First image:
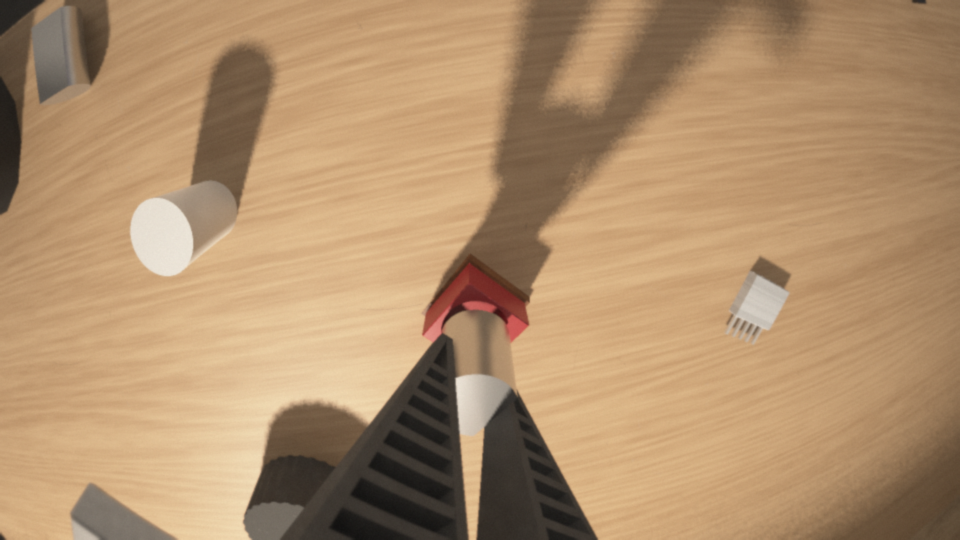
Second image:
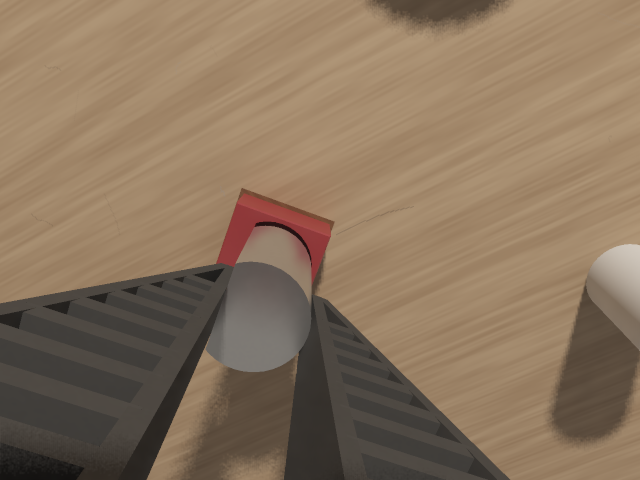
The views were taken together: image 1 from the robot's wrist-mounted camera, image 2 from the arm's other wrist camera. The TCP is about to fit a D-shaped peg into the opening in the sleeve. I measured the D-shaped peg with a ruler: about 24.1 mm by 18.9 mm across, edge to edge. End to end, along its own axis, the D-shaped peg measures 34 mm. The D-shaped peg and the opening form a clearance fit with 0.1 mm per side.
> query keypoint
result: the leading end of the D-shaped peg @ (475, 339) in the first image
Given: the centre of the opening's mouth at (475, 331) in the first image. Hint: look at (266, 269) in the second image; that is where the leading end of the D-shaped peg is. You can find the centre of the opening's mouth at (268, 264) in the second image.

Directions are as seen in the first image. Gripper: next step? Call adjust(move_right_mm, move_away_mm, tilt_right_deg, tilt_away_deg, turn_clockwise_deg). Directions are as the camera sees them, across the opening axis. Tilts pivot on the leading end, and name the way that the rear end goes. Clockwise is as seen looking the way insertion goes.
adjust(0.0, 0.0, 0, 0, 0)
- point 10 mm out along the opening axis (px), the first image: (475, 347)
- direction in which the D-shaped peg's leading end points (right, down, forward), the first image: [-0.02, -0.43, 0.90]
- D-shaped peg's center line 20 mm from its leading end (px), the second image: (259, 294)
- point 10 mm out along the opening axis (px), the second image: (264, 275)
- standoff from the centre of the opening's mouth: 5 mm
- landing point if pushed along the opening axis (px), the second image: (268, 264)
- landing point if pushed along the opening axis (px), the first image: (475, 331)
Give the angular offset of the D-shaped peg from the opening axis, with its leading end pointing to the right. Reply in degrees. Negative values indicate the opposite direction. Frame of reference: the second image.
0
